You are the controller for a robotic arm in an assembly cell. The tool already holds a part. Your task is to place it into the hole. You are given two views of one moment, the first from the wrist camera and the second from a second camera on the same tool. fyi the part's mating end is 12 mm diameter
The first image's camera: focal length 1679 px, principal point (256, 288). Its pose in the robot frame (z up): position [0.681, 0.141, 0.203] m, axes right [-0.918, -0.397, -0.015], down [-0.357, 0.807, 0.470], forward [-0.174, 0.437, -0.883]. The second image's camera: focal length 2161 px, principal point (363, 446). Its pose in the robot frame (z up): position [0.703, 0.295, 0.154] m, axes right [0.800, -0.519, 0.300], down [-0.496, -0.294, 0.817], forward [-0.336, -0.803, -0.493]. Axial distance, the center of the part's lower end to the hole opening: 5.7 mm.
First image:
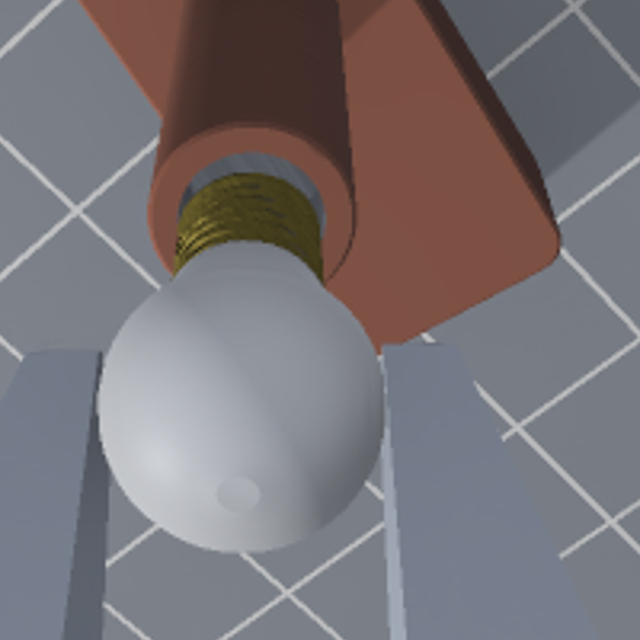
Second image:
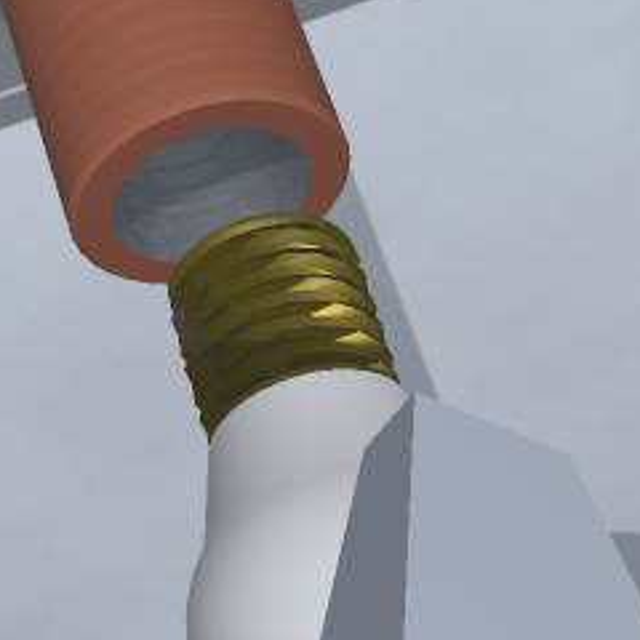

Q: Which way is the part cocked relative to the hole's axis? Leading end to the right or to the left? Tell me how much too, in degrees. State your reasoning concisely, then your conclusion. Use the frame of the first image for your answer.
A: Leading end at (249, 233)
30 mm back along its center line: (240, 451)
If it were straight, that would be at (241, 434)
The difference has a component of 0.4 px to the left
At about 15.15 px/mm, that's 0.4 / 15.15 = 0.0 mm
Its back end leans asin(0.0 / 30) = 0° that way
Answer: 0°

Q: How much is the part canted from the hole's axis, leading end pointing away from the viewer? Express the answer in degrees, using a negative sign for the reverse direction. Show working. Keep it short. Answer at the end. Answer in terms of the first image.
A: If it were straight, the part would be seen about 26° from end-on
It's seen about 29° from end-on
Its back end leans 29 - 26 = 3° away from the viewer, so its leading end points toward the viewer
Answer: -3

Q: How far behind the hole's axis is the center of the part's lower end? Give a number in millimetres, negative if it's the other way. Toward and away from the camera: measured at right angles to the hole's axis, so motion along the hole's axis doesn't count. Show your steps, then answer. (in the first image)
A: The first image: leading end at (249, 233), hole at (251, 220)
The second image: leading end at (260, 272), hole at (212, 196)
Let g be the gap along the axis, d the offset away from the first image's camera, and s the offset to the right in the first image
s ≈ -0.1 mm
In the first image it looks 1.1 mm out along the axis: 0.43 g + 0.9 d = 1.1
In the second image it looks 5.2 mm out along the axis: 0.8 g - 0.42 d + 0.43 s = 5.2
Solving: g = 5.8 mm, d = -1.5 mm
Answer: -1.5
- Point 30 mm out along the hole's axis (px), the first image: (244, 408)
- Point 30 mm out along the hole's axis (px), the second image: (359, 616)
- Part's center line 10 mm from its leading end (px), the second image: (301, 405)
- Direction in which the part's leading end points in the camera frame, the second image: [-0.26, -0.81, 0.52]
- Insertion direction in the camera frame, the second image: [-0.30, -0.82, 0.49]
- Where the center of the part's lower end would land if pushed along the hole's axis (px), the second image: (234, 199)
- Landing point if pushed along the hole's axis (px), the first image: (251, 203)

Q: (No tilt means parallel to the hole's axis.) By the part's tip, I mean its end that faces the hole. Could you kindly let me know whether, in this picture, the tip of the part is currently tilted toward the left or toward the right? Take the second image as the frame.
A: The tip is tilted toward the right.

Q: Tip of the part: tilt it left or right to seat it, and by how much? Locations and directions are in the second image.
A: Left by 2°
